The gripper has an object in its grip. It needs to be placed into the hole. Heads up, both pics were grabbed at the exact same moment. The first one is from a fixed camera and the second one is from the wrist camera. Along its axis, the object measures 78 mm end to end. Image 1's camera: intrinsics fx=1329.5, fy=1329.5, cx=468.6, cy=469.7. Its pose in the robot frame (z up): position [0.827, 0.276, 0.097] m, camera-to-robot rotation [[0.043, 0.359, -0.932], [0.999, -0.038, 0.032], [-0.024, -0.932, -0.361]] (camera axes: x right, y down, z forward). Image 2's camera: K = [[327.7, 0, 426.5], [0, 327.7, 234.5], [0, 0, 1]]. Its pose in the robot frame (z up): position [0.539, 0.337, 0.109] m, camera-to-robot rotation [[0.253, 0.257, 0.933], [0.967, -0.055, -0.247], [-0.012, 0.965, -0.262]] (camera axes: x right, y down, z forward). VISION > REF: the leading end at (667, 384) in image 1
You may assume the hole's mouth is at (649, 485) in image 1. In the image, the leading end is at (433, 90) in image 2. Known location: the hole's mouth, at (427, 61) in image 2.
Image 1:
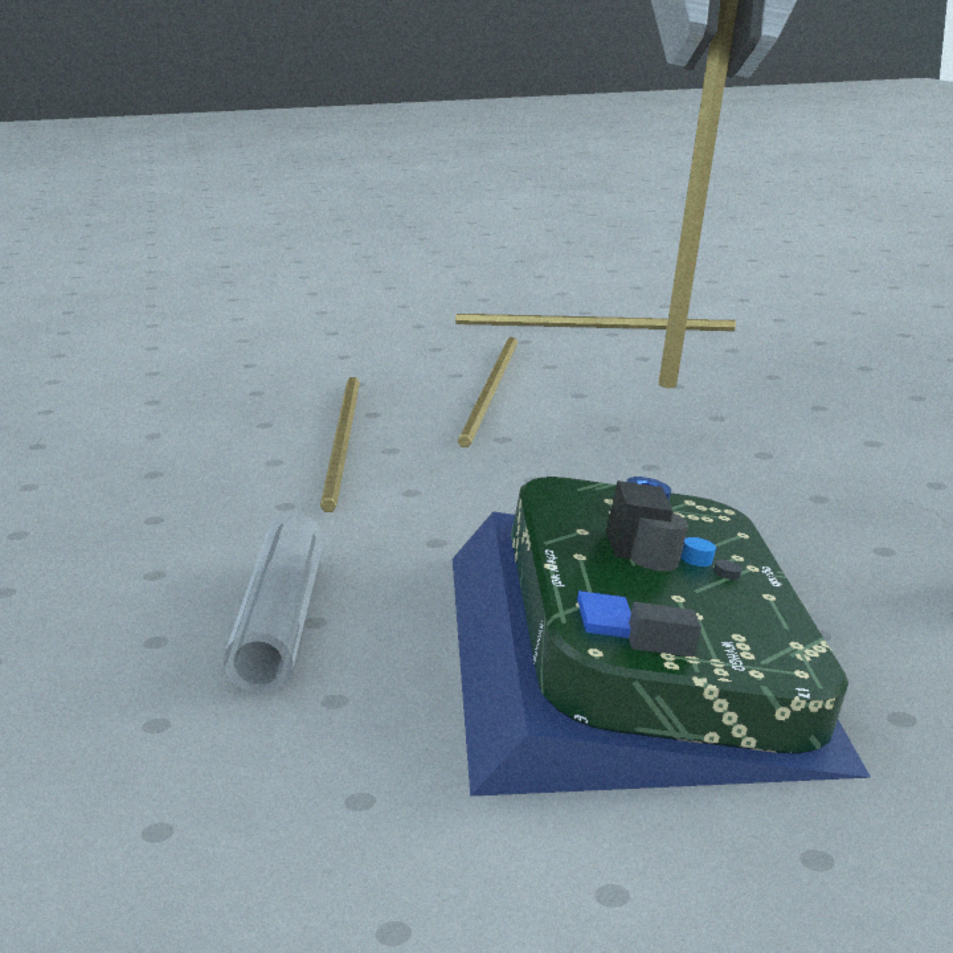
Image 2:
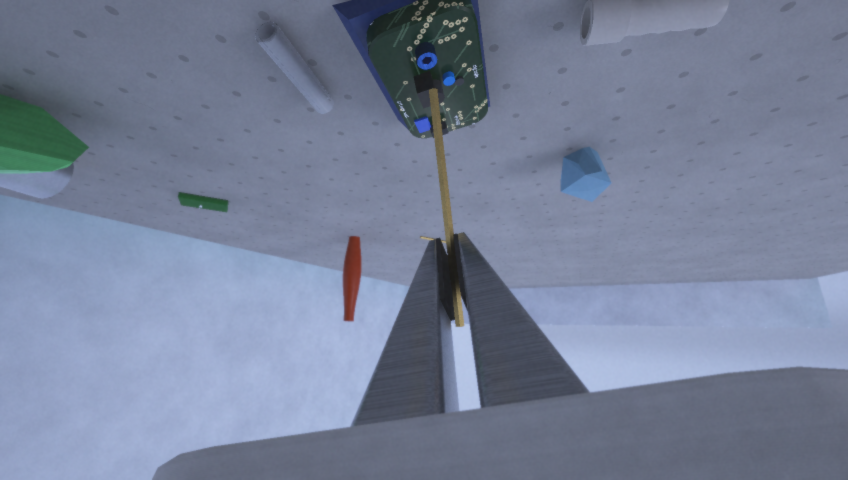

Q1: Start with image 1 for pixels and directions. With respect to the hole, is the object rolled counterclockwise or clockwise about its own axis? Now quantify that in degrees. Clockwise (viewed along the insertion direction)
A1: Unclear from this view: probably between 34.0° clockwise and 4.0° clockwise. I'd look again from closer, or from another side.

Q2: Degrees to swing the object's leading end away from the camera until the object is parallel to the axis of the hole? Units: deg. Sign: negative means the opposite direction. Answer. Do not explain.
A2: -13.6

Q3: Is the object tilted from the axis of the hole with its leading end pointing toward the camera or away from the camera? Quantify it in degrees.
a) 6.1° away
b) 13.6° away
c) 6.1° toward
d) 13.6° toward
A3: b
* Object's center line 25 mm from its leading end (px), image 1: (690, 236)
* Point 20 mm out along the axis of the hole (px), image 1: (677, 365)
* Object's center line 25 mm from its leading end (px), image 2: (441, 163)
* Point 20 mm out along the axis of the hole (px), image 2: (437, 106)
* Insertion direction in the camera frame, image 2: [-0.18, -0.94, 0.31]
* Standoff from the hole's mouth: 15.9 mm
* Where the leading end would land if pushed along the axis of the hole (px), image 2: (424, 53)
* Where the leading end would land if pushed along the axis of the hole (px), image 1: (645, 477)

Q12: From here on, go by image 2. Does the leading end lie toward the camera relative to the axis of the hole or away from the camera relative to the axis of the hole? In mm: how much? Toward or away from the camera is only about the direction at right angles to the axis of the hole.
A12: 3.5 mm toward

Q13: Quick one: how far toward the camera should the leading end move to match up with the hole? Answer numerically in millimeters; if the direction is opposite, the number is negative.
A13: -3.5
